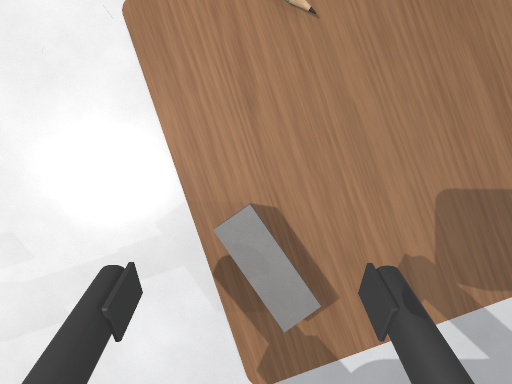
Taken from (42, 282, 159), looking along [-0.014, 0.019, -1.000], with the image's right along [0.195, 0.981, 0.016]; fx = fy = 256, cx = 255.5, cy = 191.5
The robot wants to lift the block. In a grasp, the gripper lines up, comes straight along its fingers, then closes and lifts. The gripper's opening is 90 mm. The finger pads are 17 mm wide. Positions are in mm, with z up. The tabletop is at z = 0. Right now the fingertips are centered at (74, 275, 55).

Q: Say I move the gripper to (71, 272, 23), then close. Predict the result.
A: It slips out of the fingers as they lift.

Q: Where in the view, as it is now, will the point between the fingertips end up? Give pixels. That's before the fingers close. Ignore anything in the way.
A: (245, 253)

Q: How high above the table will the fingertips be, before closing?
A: 23 mm

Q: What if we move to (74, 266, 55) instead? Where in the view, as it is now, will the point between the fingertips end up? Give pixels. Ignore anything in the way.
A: (228, 282)

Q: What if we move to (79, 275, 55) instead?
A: (253, 290)

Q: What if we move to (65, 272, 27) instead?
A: (242, 243)

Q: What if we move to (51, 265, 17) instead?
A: (224, 218)
